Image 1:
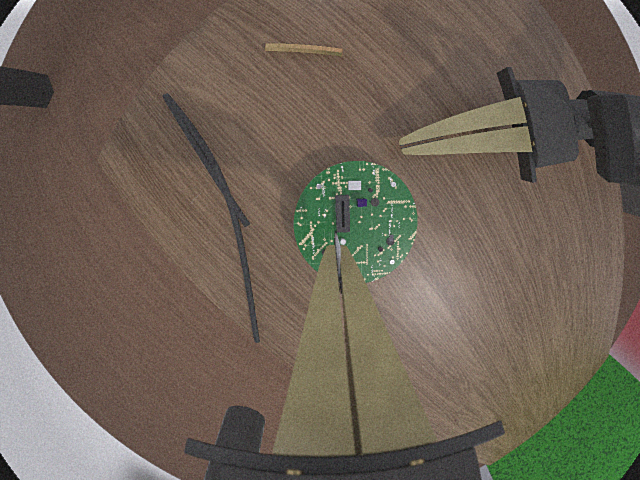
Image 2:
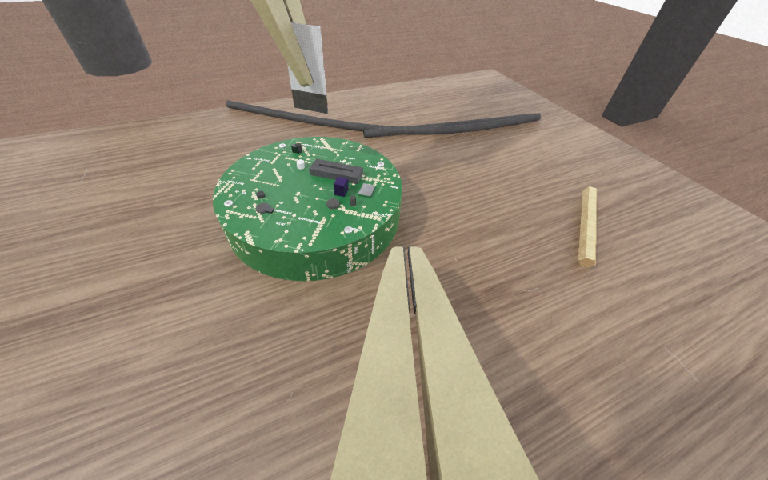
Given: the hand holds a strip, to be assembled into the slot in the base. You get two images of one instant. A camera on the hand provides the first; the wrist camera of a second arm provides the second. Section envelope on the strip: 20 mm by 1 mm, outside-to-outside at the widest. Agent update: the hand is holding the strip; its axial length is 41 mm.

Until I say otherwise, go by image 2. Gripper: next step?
Turn the strip 3° counterclockwise, as seen from its back end. Shift the strip 11 mm right and 15 mm towards the camera. Then push it straight in.
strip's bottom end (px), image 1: (334, 243)
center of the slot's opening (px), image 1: (343, 214)
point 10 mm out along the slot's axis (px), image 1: (344, 216)
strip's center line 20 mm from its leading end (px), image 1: (336, 253)
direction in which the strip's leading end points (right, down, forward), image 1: [0.00, -0.26, 0.96]
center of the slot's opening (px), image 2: (336, 167)
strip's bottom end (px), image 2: (311, 110)
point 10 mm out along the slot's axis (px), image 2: (334, 152)
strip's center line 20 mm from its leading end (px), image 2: (306, 71)
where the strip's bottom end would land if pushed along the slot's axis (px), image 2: (316, 155)
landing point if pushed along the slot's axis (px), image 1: (332, 234)

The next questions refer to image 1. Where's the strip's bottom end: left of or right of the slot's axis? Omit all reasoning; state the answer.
left

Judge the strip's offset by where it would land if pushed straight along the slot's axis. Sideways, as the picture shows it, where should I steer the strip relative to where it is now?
Further right
